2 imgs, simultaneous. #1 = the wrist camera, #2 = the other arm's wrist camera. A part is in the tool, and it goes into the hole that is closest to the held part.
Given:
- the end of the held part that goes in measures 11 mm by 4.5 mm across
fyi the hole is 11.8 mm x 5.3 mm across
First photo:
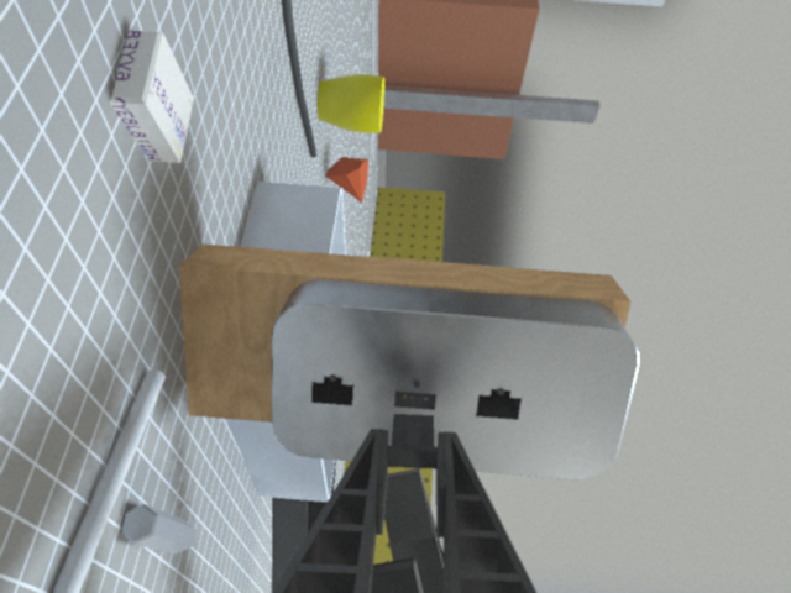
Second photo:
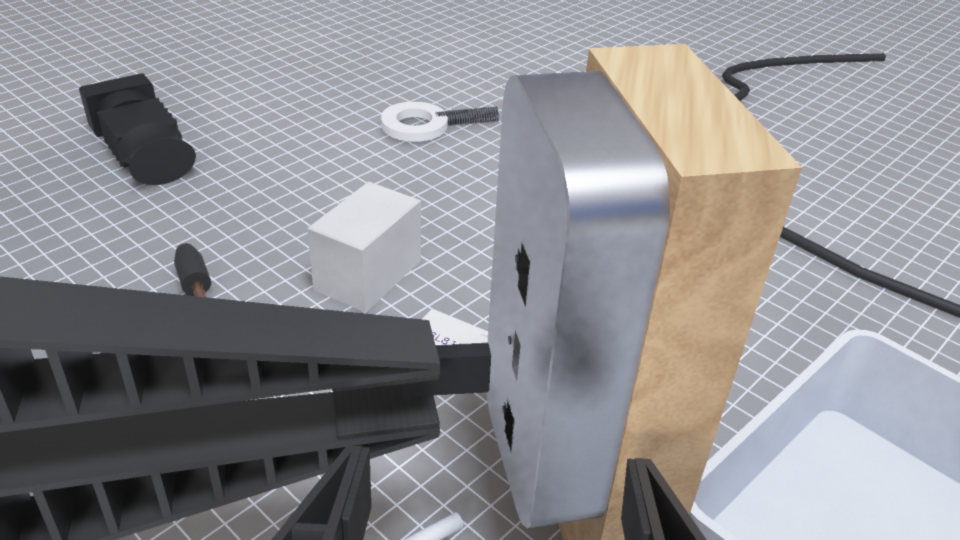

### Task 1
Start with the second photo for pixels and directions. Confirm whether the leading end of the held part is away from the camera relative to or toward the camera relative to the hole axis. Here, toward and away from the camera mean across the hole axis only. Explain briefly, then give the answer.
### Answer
The second photo: leading end at [489, 367], hole at [516, 355]
The first photo: leading end at [413, 421], hole at [415, 400]
Let g be the gap along the axis, d the offset away from the second photo's camera, and s the offset downward in the second photo
s ≈ 1.9 mm
In the second photo it looks 6.3 mm out along the axis: 0.98 g + 0.21 d = 6.3
In the first photo it looks 5.6 mm out along the axis: 0.52 g - 0.63 d + 0.58 s = 5.6
Solving: g = 6.8 mm, d = -1.6 mm
=> toward
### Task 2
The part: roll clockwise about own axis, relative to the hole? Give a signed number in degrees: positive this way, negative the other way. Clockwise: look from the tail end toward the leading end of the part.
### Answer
-3
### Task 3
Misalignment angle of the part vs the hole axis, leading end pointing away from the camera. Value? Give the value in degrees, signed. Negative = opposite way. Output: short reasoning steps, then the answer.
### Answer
If it were straight, the part would be seen about 80° from end-on
It's seen about 83° from end-on
Its tail end leans 83 - 80 = 3° away from the camera, so its leading end points toward the camera
=> -3
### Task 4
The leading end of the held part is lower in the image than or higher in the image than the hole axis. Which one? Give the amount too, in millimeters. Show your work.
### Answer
Leading end at [489, 367], hole at [516, 355]
Gap along the axis ≈ 6.8 mm
Pushed straight in, it lands at [518, 364]
Its miss has a component of 8.4 px down in the image
Scale that way ≈ 4.42 px/mm
Offset = 8.4 / 4.42 = 1.9 mm
=> lower, 1.9 mm
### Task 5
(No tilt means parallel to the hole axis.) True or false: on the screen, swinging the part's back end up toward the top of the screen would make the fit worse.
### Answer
True
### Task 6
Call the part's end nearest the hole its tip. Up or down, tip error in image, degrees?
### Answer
Down 3°
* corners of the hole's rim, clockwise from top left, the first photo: [395, 390], [436, 394], [435, 410], [394, 406]
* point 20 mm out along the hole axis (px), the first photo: [413, 441]
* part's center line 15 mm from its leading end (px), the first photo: [412, 449]
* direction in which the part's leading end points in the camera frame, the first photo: [0.04, -0.30, 0.95]
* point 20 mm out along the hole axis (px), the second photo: [429, 365]
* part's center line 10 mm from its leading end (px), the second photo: [444, 369]
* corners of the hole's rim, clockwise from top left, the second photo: [515, 329], [520, 344], [516, 382], [511, 366]
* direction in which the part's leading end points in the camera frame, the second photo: [0.99, -0.04, 0.11]
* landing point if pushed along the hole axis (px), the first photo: [413, 408]
